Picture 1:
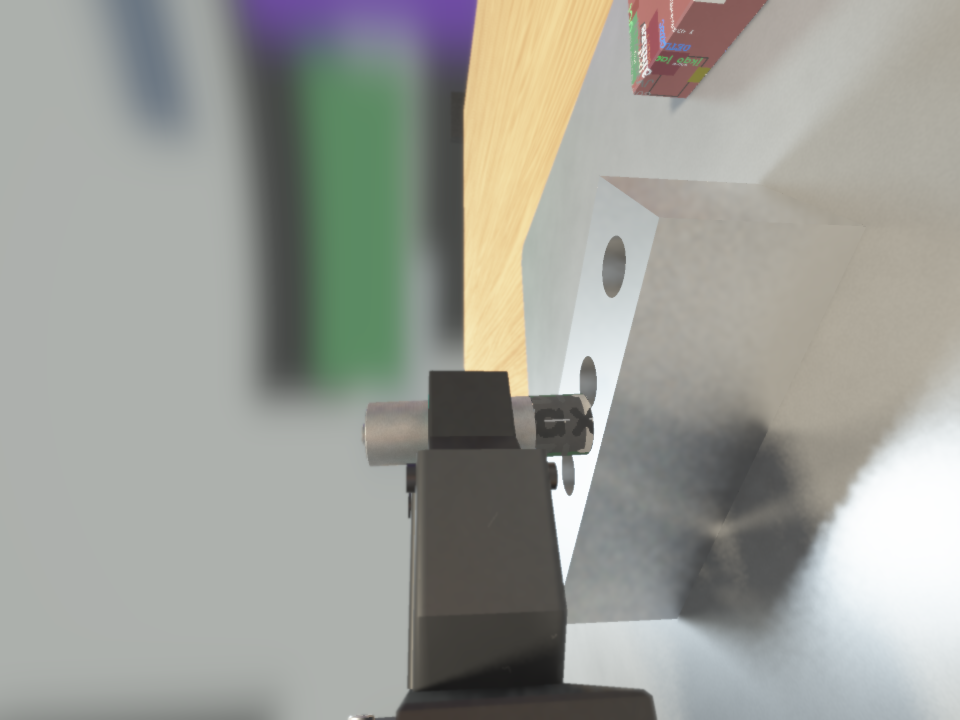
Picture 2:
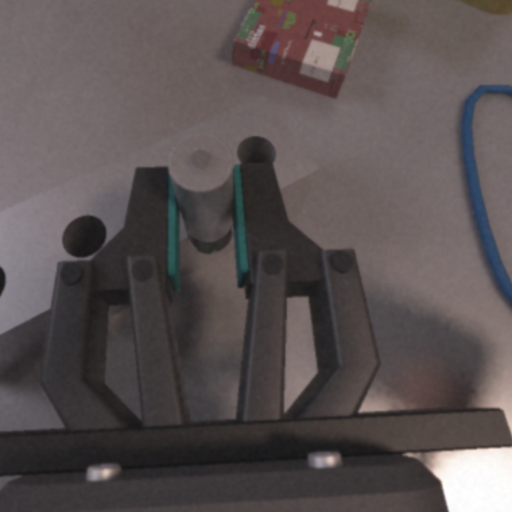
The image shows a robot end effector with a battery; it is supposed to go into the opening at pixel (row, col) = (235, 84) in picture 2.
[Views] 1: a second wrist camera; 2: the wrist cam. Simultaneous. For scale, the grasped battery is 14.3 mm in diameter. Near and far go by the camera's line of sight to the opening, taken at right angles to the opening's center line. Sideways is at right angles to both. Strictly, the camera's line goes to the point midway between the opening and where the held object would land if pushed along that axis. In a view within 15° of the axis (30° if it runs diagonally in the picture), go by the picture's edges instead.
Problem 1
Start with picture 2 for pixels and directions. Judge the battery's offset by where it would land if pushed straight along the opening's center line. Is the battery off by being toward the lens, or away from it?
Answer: Toward the lens, 18.6 mm.
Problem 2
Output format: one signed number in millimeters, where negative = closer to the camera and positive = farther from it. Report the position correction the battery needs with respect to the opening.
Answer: 18.6
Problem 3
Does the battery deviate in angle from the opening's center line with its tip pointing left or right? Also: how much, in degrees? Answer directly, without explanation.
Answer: right, 2.6°
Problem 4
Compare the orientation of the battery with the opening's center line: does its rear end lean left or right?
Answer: left
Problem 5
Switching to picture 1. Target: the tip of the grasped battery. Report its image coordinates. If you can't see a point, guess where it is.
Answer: (585, 423)
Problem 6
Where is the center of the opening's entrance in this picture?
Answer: (567, 471)
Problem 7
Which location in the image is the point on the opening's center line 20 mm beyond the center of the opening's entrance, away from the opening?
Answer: (504, 472)
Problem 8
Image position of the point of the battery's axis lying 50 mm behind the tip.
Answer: (368, 434)
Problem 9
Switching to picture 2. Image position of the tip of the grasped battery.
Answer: (210, 232)
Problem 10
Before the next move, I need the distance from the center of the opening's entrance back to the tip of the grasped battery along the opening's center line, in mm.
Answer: 7.1 mm
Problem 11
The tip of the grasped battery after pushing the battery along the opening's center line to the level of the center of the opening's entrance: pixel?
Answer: (210, 239)
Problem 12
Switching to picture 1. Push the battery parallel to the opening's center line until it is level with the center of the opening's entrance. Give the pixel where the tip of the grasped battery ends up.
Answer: (614, 423)
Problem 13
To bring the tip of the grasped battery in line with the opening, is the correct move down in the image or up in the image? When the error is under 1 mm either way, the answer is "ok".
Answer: down
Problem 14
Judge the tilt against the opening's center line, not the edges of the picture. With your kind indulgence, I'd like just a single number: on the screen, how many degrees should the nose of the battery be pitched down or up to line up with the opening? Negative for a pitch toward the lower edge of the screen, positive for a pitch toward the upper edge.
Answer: -2.5°
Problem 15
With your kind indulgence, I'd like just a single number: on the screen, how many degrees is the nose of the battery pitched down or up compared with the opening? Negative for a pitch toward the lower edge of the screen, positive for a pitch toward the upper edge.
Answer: +2.5°
